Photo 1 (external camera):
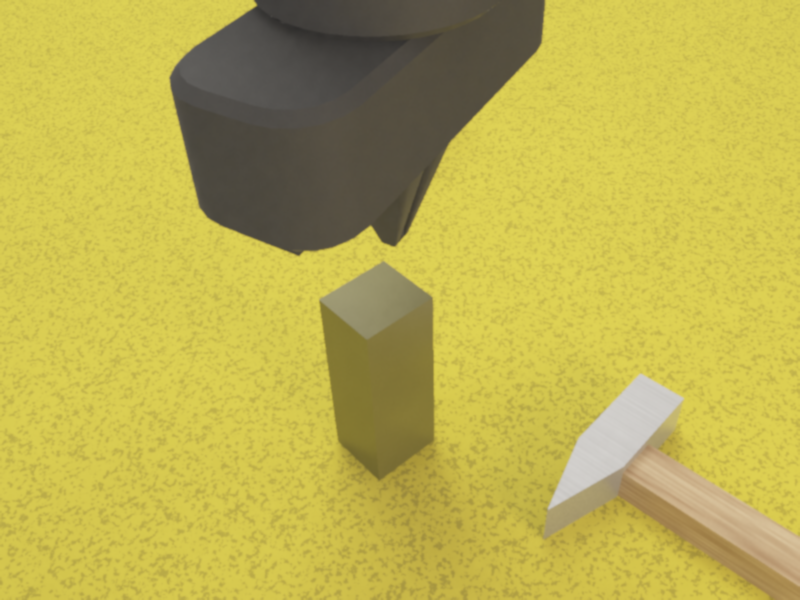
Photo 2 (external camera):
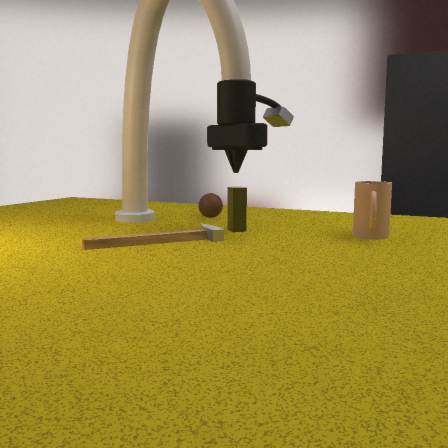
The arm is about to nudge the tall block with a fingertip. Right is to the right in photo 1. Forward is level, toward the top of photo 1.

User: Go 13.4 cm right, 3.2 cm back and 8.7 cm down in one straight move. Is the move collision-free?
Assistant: Yes
